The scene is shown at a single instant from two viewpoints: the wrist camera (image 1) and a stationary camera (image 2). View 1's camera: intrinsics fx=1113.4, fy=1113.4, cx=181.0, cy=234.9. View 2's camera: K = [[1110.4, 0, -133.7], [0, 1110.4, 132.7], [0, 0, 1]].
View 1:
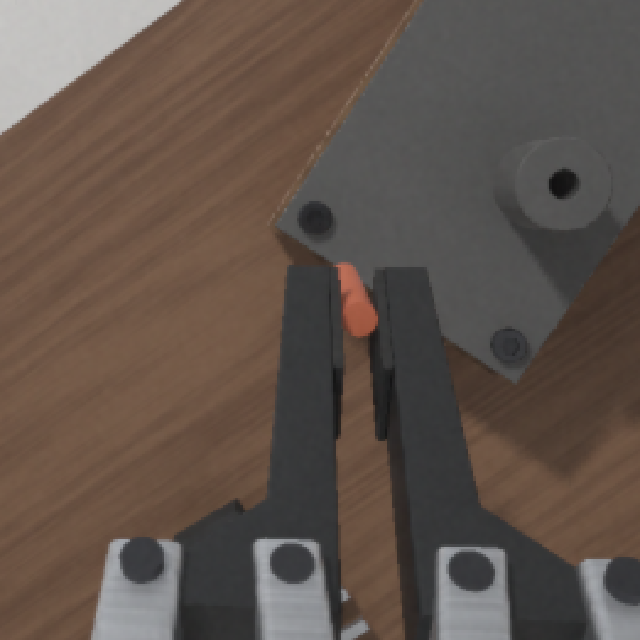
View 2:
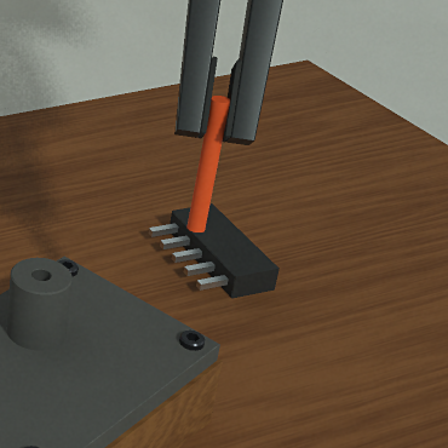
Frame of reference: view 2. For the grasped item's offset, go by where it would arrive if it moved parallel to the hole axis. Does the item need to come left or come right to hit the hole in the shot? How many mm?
Left, 38.5 mm
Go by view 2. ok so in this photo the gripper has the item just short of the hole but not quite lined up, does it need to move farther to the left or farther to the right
farther to the left
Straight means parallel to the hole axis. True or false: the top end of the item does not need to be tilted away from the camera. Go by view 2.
True
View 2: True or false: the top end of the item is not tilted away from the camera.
False
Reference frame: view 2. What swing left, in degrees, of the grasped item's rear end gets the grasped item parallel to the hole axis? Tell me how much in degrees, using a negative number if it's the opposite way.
1.1
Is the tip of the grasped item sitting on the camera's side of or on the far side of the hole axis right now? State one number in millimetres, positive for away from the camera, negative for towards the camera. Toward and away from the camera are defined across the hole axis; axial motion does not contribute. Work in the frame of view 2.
15.3
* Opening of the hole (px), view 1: x=564, y=184
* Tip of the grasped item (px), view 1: x=344, y=277
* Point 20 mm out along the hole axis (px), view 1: x=599, y=183
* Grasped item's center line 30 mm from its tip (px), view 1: x=355, y=308
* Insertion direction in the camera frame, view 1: [0.07, -0.04, 1.00]
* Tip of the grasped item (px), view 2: x=195, y=228
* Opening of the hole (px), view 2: x=41, y=274
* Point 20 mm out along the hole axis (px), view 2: x=47, y=212
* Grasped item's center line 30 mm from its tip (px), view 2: x=215, y=127
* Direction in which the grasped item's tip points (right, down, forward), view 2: [-0.04, 0.90, 0.44]
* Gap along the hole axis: 12.0 mm
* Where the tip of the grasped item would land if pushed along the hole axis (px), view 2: x=189, y=264
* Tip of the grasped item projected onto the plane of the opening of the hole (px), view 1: x=339, y=272
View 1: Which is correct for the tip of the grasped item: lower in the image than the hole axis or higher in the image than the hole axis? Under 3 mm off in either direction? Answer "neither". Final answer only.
Lower
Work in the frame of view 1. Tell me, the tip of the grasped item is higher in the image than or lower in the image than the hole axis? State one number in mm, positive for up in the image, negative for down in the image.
-15.3
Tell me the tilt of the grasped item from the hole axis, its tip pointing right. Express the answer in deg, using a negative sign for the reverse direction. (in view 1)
1.1
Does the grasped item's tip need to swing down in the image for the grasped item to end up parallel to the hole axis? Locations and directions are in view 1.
Yes
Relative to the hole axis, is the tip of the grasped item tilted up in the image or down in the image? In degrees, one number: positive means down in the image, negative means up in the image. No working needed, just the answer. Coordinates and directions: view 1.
-3.9
